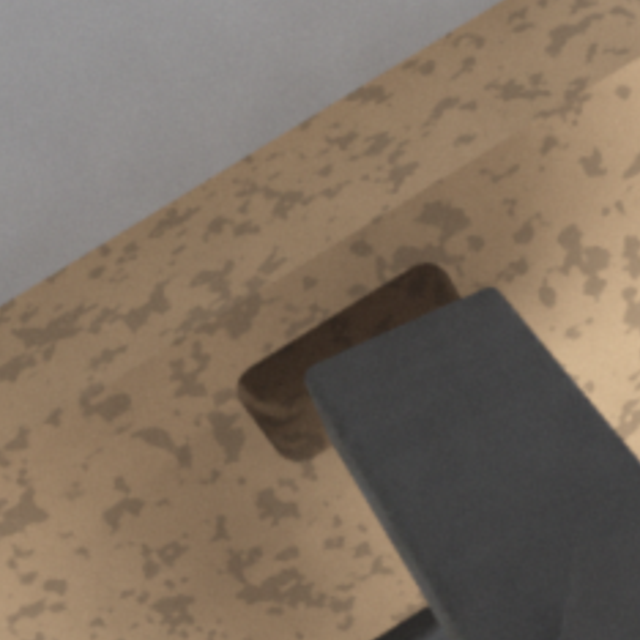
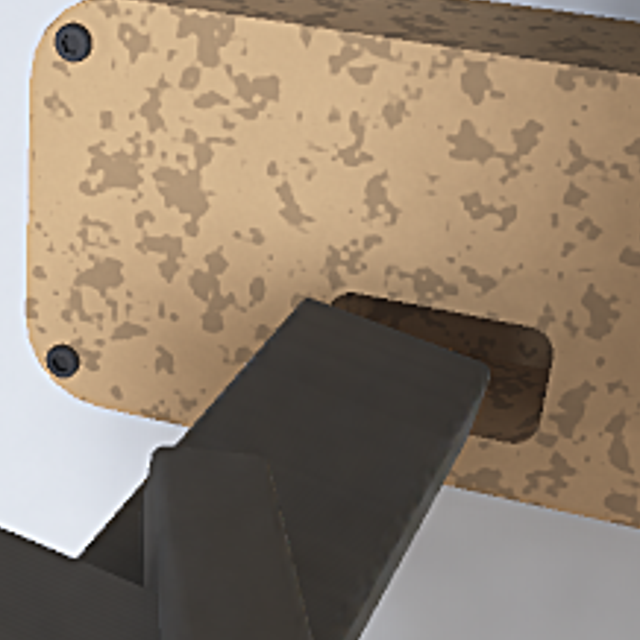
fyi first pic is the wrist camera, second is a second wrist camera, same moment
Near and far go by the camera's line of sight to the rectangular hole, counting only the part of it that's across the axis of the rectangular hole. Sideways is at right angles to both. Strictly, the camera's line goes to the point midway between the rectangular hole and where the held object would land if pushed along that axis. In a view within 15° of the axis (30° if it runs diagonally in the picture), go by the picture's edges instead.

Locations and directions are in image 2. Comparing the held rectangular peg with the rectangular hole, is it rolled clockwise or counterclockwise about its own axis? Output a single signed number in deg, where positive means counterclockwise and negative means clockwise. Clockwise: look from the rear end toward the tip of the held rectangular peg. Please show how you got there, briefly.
Across its tip, its midline runs from [293, 338] to [475, 407]
Matched to the rectangular hole, that would run from [290, 352] to [479, 393]
So it's rolled about 10° clockwise
Final answer: -10

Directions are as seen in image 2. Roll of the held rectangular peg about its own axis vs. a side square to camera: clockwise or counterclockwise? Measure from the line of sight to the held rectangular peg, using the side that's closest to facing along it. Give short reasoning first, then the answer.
Across its tip, its midline runs from [293, 338] to [475, 407]
Square to the camera, that would run from [302, 317] to [464, 427]
So it's rolled about 15° counterclockwise
Final answer: Counterclockwise

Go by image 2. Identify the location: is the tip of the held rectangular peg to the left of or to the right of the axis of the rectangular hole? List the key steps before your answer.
Tip at [383, 372], rectangular hole at [432, 368]
Gap along the axis ≈ 4.7 mm
Pushed straight in, it lands at [393, 357]
Its miss has a component of 40.4 px left
Scale that way ≈ 8.66 px/mm
Offset = 40.4 / 8.66 = 4.7 mm
Final answer: Left
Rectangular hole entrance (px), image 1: [361, 364]
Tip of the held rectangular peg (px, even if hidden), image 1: [414, 366]
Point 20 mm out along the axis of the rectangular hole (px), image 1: [424, 466]
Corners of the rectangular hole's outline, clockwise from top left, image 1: [224, 381], [435, 252], [489, 348], [291, 471]
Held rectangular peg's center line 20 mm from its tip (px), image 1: [484, 465]
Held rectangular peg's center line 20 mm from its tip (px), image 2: [331, 446]
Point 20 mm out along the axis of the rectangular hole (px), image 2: [389, 440]
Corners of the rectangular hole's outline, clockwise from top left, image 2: [330, 287], [558, 332], [534, 449], [316, 401]
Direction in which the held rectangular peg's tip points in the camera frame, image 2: [0.38, -0.47, 0.80]
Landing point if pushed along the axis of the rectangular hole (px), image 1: [399, 344]
